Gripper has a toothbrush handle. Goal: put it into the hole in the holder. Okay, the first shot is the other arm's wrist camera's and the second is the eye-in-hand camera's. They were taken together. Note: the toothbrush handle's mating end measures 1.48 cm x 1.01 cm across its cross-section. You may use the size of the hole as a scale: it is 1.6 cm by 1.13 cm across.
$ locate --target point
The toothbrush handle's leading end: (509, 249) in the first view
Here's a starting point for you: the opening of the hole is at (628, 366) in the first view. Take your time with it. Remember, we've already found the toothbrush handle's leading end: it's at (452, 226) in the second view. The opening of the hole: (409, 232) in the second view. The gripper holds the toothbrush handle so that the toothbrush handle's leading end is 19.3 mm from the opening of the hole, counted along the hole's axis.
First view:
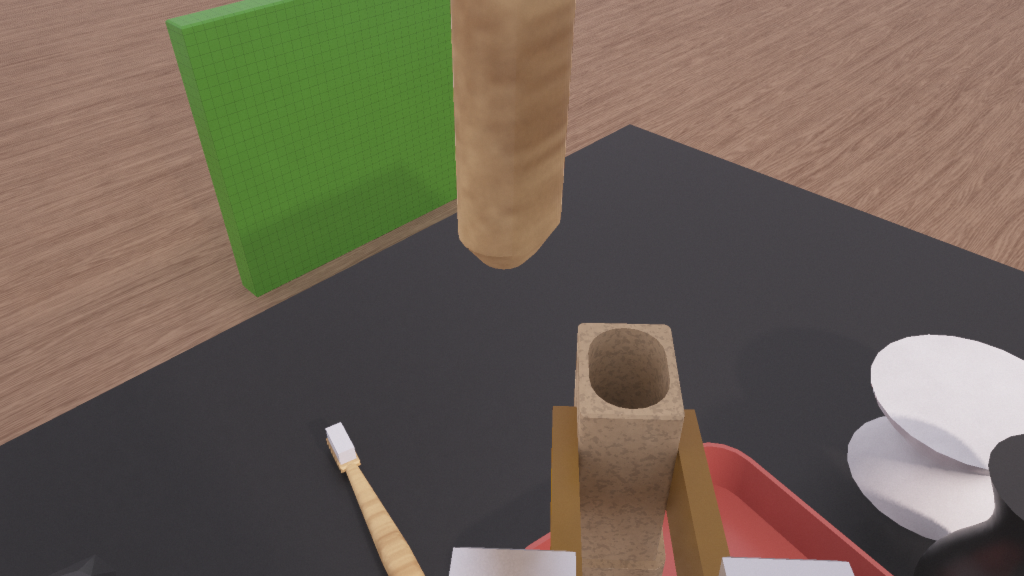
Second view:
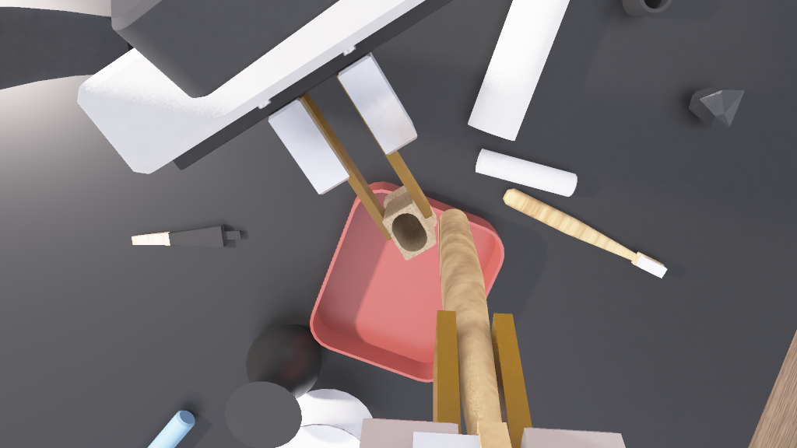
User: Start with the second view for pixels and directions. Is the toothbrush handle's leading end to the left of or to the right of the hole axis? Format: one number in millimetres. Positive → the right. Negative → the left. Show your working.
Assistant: Leading end at (452, 226), hole at (409, 232)
Gap along the axis ≈ 19.3 mm
Pushed straight in, it lands at (449, 214)
Its miss has a component of 39.7 px to the right
Scale that way ≈ 2.61 px/mm
Offset = 39.7 / 2.61 = 15.2 mm
Final answer: +15.2
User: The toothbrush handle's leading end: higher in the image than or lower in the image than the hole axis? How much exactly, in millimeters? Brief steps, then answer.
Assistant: Leading end at (452, 226), hole at (409, 232)
Gap along the axis ≈ 19.3 mm
Pushed straight in, it lands at (449, 214)
Its miss has a component of 17.9 px toward the top of the picture
Scale that way ≈ 2.53 px/mm
Offset = 17.9 / 2.53 = 7.1 mm
Final answer: Higher, 7.1 mm
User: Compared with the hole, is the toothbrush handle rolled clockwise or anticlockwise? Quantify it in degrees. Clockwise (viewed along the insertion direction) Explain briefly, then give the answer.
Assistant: Across its leading end, its midline runs from (443, 226) to (461, 226)
Matched to the hole, that would run from (444, 230) to (460, 222)
So it's rolled about 33° clockwise
Final answer: Clockwise, 33°
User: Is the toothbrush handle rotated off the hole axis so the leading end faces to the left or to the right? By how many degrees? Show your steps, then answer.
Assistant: Leading end at (452, 226)
50 mm back along its center line: (460, 275)
If it were straight, that would be at (463, 269)
The difference has a component of 3.3 px to the left
At about 3.75 px/mm, that's 3.3 / 3.75 = 0.9 mm
Its rear end leans asin(0.9 / 50) = 1° that way, so its leading end points to the right
Final answer: Right, 1°
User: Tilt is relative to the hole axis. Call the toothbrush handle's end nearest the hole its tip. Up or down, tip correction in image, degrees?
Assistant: Down 2°
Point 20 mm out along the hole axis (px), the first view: (641, 255)
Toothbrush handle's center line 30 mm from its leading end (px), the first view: (514, 17)
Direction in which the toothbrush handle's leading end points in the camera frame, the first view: [-0.02, 0.78, 0.63]
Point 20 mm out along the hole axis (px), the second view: (408, 246)
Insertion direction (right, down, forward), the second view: [0.03, -0.22, 0.97]
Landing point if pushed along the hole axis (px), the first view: (512, 354)
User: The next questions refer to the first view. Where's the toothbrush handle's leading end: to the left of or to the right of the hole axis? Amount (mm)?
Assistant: Left, 16.8 mm
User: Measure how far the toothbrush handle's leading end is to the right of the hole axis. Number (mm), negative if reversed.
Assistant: -16.8
